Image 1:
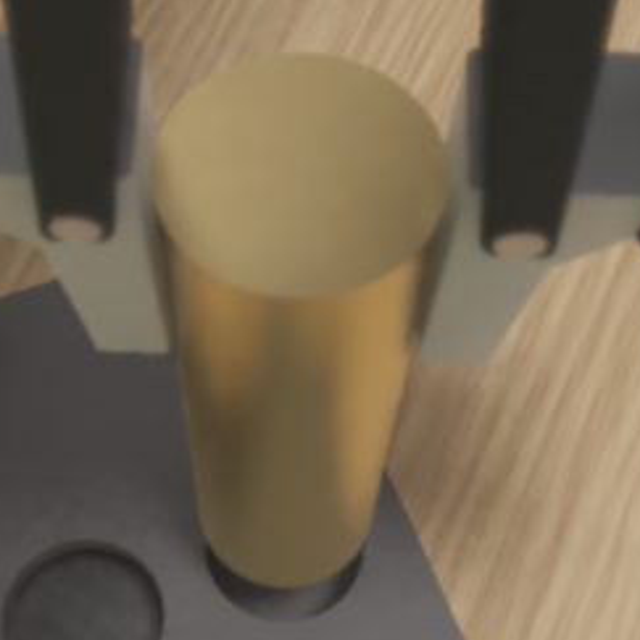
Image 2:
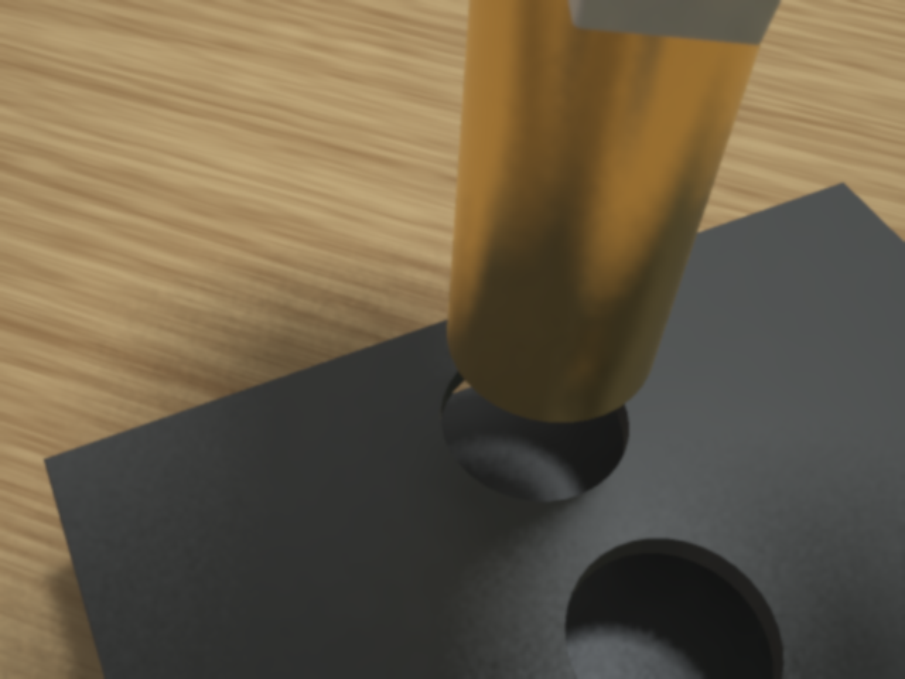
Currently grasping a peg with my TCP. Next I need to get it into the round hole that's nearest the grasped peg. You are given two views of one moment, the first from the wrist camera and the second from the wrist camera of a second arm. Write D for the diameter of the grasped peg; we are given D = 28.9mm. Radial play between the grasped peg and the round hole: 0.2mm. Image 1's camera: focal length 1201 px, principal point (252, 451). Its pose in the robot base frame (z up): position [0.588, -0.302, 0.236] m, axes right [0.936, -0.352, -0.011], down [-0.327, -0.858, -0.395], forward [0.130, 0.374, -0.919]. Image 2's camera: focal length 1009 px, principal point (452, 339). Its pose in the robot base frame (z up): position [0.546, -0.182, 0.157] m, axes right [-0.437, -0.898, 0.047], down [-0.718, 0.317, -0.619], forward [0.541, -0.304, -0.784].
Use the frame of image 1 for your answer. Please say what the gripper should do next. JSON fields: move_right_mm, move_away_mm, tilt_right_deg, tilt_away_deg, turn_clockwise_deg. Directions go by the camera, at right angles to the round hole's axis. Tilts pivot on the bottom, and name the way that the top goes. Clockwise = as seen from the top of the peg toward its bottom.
{"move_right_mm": 0.0, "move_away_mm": -0.1, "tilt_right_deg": 0, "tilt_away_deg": 0, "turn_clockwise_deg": 0}
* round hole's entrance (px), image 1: (284, 544)
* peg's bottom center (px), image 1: (285, 504)
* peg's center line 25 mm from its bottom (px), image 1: (288, 445)
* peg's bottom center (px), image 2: (550, 335)
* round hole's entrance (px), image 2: (535, 417)
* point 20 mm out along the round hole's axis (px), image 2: (551, 337)
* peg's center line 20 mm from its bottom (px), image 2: (570, 234)
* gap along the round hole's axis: 0.020 m
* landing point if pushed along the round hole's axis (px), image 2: (534, 417)
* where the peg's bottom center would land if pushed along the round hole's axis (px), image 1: (284, 544)
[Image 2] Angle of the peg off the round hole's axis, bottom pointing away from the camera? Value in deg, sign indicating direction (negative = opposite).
0
